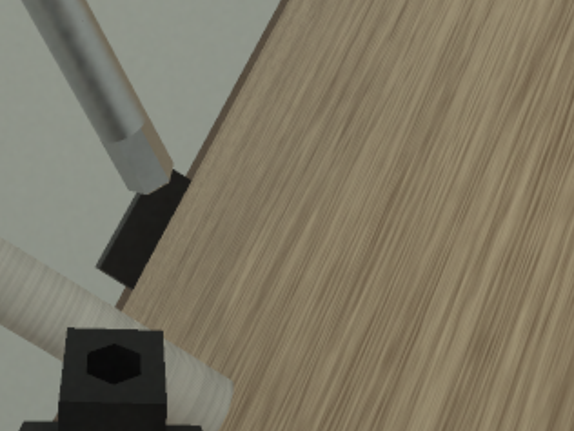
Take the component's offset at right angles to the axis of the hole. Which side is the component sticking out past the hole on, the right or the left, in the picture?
right
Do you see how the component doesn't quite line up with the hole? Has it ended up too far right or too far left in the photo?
It's ended up too far right.
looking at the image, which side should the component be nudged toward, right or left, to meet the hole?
left
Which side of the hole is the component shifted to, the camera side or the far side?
The far side, 15.3 mm.
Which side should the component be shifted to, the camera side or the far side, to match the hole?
The camera side, 15.3 mm.
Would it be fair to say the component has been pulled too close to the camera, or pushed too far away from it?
pushed
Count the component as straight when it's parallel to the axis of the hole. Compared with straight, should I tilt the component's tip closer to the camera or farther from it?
Closer to the camera.
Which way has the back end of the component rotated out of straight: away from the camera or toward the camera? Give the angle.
Toward the camera, 10°
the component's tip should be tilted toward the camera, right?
yes
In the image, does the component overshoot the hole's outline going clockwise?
Yes.
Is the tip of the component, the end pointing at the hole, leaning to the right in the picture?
Yes
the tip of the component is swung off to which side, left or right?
right
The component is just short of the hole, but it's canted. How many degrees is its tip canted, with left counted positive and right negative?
-27°
